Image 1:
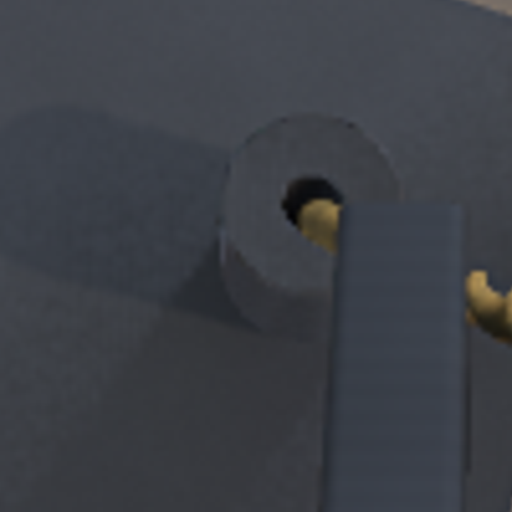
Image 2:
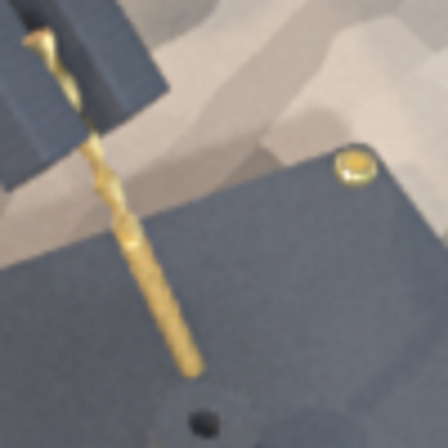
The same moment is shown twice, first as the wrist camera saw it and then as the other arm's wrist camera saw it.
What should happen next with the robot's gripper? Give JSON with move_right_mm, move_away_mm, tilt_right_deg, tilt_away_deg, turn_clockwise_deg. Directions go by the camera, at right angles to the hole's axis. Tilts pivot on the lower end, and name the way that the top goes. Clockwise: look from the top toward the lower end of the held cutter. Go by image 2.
{"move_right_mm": 2.9, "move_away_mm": -1.7, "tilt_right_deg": 22, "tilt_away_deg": -1, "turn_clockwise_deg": 0}
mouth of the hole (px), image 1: [311, 203]
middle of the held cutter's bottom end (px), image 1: [319, 220]
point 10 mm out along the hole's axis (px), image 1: [315, 174]
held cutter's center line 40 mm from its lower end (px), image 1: [475, 297]
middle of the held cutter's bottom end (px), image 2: [192, 369]
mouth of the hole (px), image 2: [206, 423]
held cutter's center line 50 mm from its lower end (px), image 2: [63, 92]
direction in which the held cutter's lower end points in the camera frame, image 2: [0.36, 0.58, 0.73]
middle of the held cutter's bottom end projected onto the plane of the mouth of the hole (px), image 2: [186, 409]
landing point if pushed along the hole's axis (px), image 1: [316, 246]
